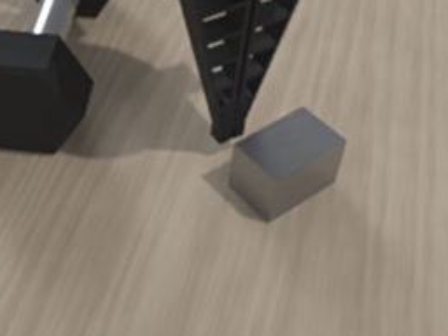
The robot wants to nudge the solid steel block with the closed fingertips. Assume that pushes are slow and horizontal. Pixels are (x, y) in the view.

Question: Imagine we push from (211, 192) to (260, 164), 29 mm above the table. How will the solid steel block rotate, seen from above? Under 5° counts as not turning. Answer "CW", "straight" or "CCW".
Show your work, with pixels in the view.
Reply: In the view, it goes mostly right.
The center of mass is at (286, 163). Projected to the push's height, it's at (289, 148).
The push's line passes through the center of mass.
Pushing right, through the center of mass, slides it with almost no turn.
Answer: straight
